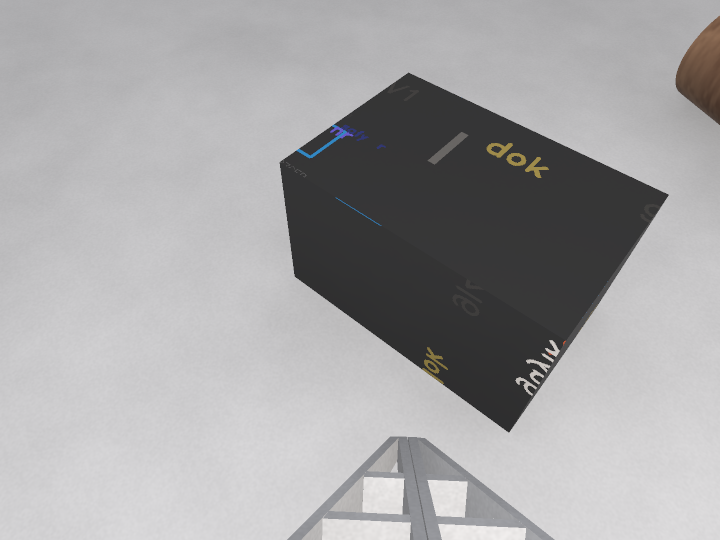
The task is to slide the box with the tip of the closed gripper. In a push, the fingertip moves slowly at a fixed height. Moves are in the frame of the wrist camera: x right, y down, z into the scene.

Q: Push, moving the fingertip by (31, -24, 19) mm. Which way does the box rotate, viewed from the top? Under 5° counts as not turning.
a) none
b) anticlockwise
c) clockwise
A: b
